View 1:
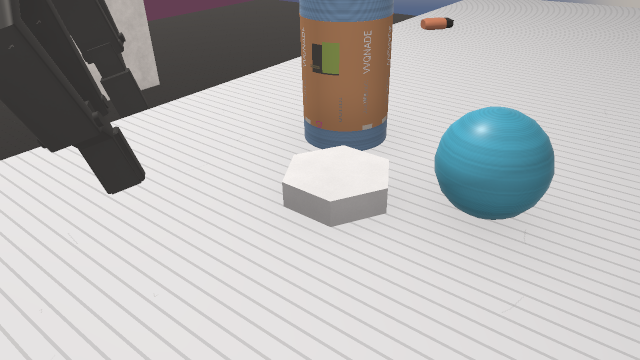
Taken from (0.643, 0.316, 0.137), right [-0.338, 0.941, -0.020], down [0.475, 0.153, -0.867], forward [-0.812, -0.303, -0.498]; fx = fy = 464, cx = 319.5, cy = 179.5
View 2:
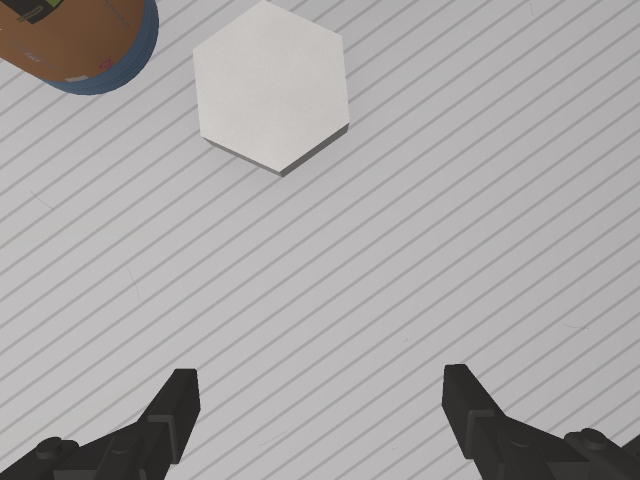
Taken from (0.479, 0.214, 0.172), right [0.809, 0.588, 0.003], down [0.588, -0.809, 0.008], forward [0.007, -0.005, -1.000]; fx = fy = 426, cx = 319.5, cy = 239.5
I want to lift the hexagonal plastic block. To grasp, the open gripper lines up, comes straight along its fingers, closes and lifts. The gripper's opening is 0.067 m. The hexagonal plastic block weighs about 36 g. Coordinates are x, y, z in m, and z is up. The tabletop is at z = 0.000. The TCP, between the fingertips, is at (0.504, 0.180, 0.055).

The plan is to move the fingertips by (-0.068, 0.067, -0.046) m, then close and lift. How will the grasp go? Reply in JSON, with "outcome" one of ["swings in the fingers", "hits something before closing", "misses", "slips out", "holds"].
{"outcome": "holds"}

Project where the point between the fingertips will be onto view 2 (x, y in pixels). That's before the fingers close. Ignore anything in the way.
(279, 98)

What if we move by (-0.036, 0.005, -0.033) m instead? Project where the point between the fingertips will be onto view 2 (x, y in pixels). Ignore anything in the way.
(246, 282)

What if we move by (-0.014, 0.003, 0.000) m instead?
(286, 348)

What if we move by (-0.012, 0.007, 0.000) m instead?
(302, 341)

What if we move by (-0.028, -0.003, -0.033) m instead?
(252, 313)

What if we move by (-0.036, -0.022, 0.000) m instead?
(168, 376)

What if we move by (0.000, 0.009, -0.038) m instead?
(335, 329)
